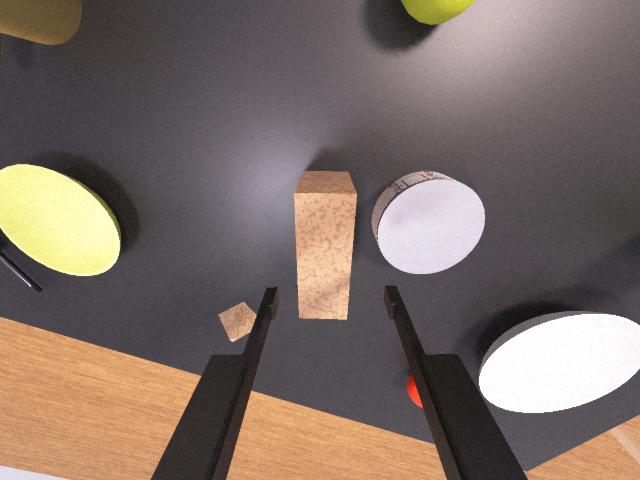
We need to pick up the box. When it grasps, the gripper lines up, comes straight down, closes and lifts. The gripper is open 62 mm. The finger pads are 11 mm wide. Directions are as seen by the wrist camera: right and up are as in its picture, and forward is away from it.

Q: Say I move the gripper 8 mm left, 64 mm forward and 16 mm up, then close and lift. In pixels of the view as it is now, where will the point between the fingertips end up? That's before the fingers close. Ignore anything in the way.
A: (318, 257)

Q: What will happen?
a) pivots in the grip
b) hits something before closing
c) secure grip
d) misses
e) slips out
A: c
